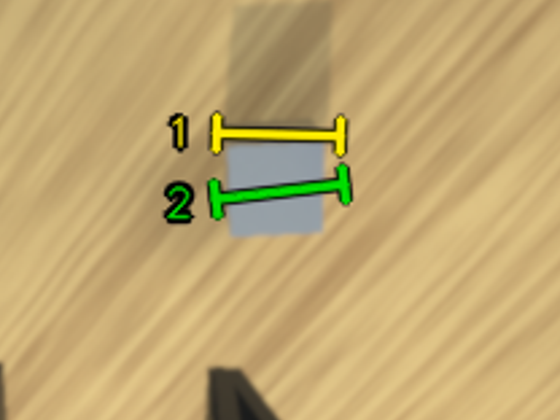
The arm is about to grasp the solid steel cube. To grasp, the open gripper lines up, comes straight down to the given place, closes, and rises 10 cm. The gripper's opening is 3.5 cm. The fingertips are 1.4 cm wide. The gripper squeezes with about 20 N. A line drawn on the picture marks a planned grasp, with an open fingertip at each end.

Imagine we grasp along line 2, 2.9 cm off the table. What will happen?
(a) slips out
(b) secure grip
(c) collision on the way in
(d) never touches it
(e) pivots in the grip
d
